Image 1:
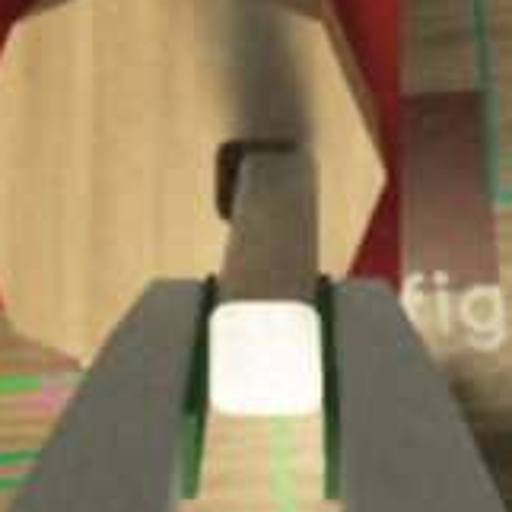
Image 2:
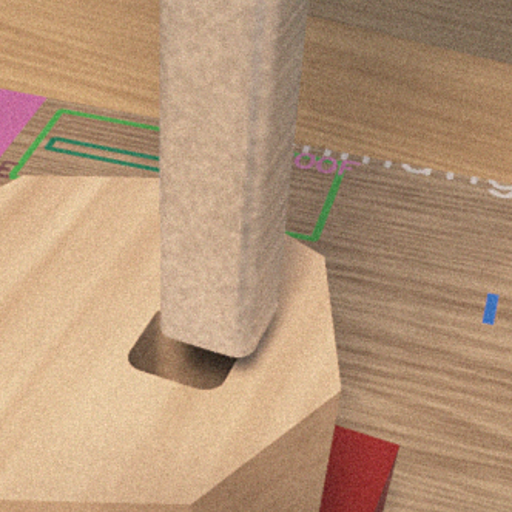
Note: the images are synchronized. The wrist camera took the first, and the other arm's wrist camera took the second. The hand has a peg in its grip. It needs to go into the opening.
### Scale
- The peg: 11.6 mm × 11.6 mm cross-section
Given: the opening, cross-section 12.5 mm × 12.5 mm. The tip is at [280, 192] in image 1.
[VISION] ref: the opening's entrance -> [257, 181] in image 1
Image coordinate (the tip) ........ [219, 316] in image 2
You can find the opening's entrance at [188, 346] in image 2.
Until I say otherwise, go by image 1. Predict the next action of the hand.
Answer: Move the peg 3.6 mm left and 0.6 mm to the far side. Then push it straight in.
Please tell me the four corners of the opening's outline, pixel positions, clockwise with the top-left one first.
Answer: [215, 139], [298, 139], [299, 223], [215, 223]
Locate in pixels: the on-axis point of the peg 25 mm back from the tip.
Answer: [275, 251]
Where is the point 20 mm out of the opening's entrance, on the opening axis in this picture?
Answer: [251, 225]
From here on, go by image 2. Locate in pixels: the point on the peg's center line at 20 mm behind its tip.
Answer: [226, 171]
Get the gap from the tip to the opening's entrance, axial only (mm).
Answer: 6.1 mm
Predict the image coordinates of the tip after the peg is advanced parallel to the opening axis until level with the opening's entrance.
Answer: [216, 353]
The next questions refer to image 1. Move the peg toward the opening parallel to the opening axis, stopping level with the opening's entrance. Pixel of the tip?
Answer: [281, 179]
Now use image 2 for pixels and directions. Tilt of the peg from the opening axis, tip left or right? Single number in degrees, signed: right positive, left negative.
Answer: 0.4
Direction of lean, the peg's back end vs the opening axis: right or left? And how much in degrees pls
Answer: Left, 0.4°
